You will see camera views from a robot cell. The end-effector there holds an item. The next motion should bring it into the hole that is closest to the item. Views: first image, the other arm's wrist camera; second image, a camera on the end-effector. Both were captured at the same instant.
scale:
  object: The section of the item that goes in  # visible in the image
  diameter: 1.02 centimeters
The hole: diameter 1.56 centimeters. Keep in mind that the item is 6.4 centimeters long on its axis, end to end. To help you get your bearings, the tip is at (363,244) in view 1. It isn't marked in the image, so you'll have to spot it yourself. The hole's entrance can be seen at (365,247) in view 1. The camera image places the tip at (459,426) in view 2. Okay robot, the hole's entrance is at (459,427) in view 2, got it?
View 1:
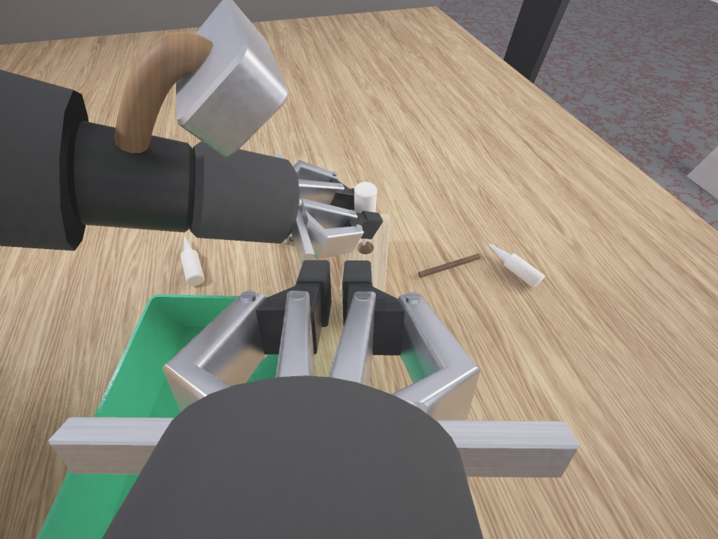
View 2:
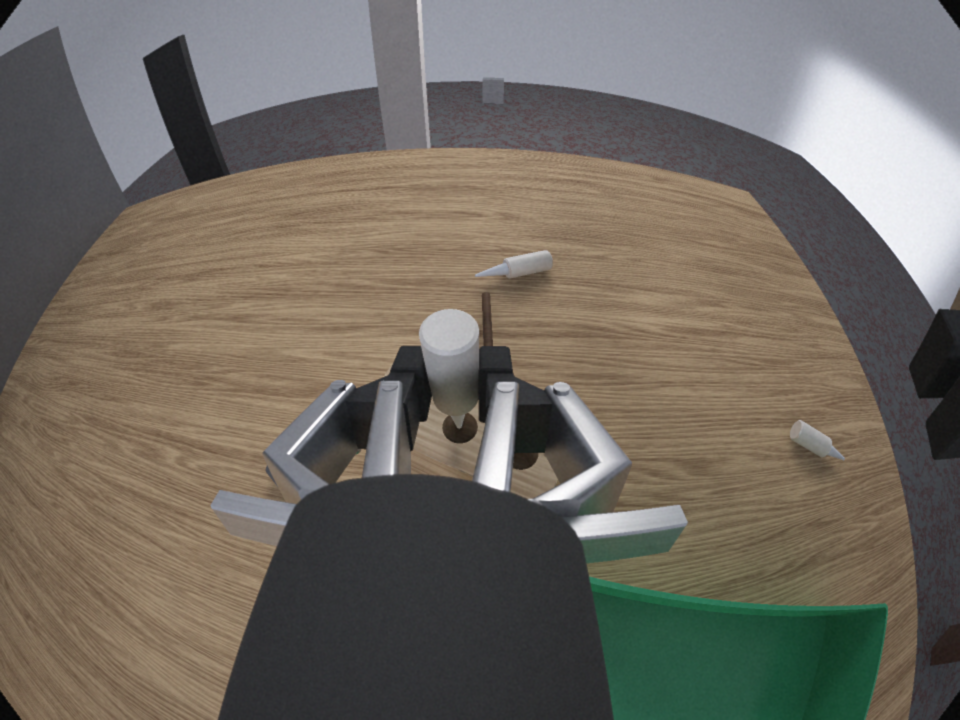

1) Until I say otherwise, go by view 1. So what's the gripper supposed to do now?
It's lined up and straight, so slide it straight in.
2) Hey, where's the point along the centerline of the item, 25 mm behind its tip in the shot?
(364,225)
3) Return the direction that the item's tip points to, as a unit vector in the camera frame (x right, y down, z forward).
[-0.01, 0.57, 0.82]
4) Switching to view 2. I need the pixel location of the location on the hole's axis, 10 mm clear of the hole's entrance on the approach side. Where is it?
(458,417)
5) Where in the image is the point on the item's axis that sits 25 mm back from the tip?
(456,397)
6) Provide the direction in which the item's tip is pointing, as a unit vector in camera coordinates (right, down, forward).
[0.00, 0.57, 0.82]
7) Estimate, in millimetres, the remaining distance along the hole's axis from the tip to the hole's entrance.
4.8 mm
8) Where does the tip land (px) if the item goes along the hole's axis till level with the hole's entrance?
(459,430)
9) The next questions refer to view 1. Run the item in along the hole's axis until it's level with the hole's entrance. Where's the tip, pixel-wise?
(363,248)
